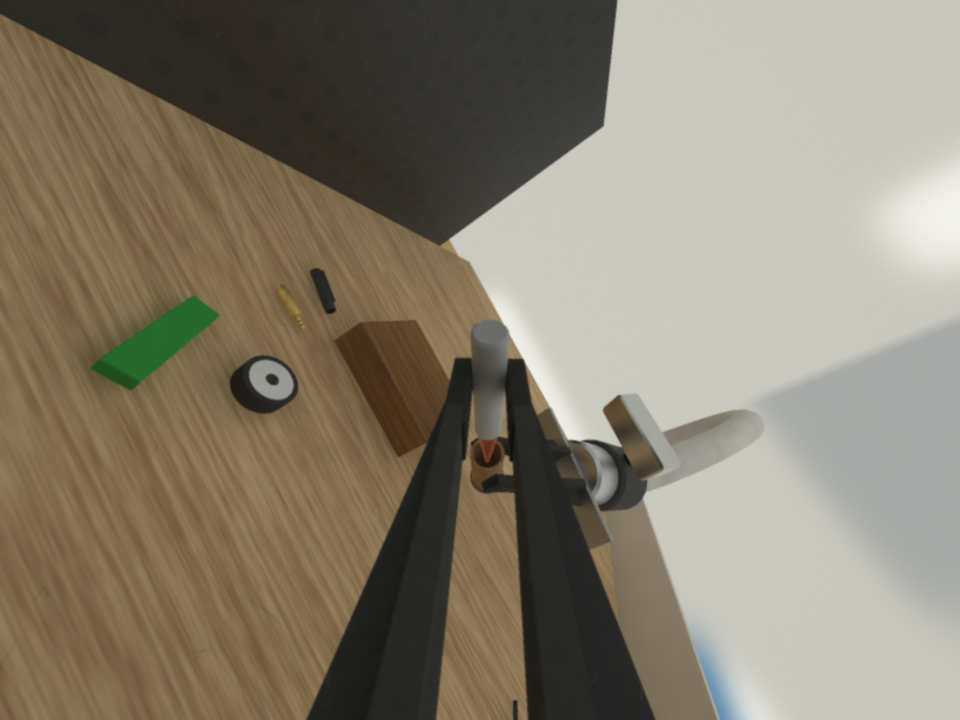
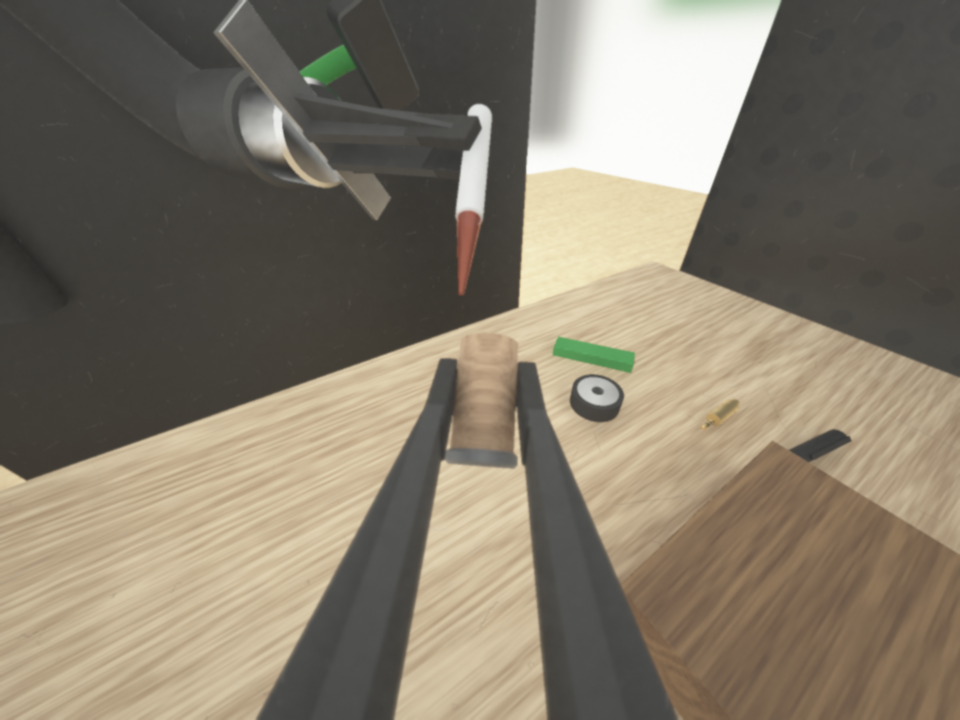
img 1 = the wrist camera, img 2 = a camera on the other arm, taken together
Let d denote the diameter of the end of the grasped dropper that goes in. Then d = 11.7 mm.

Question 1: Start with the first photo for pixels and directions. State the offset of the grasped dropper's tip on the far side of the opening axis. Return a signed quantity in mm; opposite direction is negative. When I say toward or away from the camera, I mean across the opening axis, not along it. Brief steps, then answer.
The first photo: leading end at (487,460), opening at (487,453)
The second photo: leading end at (461,293), opening at (489,344)
Let g be the gap along the axis, d the offset away from the first photo's camera, and s the offset to the right in the first photo
s ≈ 0.1 mm
In the first photo it looks -3.9 mm out along the axis: 0.39 g + 0.92 d = -3.9
In the second photo it looks 21.0 mm out along the axis: 0.93 g + 0.11 d + 0.35 s = 21.0
Solving: g = 24.3 mm, d = -14.5 mm
Final answer: -14.5
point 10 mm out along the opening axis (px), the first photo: (487,447)
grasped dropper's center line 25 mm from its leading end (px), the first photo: (487,441)
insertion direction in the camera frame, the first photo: [0.01, 0.62, 0.78]
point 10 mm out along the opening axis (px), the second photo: (490,321)
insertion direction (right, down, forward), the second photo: [-0.07, 0.95, -0.32]
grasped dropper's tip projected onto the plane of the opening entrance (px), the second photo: (455,345)
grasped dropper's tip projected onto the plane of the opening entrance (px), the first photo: (487,474)
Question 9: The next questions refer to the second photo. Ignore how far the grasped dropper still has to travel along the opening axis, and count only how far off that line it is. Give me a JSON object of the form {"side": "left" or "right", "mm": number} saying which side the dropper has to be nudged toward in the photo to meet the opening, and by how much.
{"side": "right", "mm": 13.4}
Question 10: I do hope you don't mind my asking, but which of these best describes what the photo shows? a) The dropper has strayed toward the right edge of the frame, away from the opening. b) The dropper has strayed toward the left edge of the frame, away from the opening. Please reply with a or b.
b
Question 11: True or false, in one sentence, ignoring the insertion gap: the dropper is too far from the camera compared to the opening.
True, it is too far from the camera.
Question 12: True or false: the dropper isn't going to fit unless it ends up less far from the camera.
True
